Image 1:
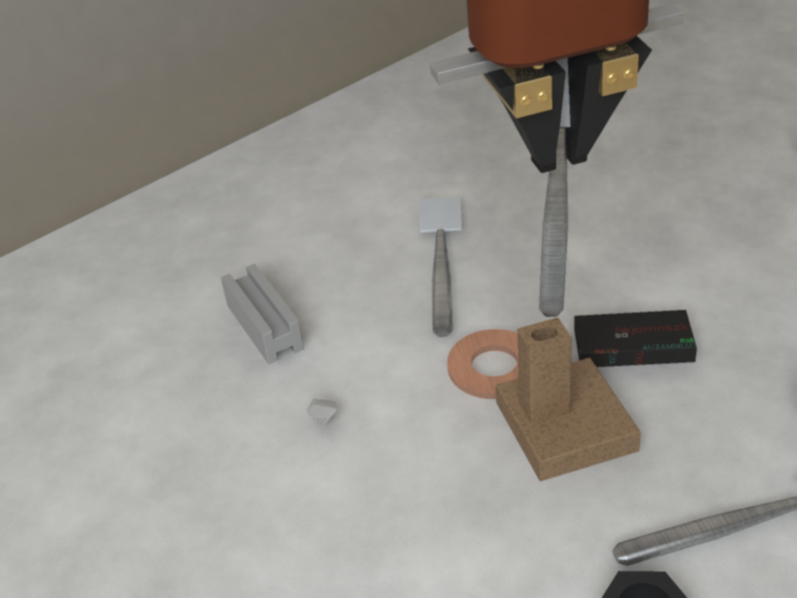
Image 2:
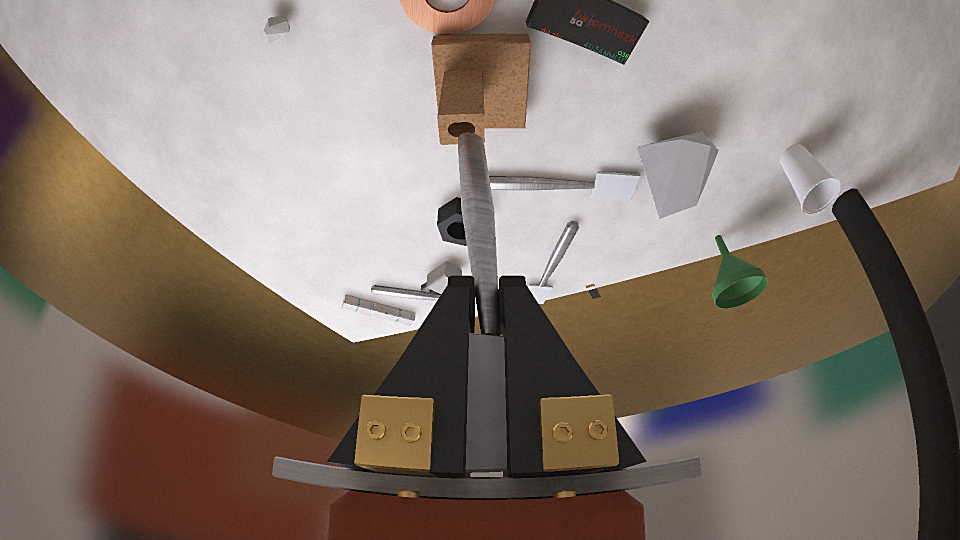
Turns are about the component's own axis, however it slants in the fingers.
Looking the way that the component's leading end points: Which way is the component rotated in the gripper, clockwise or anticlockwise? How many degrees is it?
clockwise, 19 degrees
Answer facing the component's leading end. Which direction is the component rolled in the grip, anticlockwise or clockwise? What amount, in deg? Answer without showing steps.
anticlockwise, 19 degrees
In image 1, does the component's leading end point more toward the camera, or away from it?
away
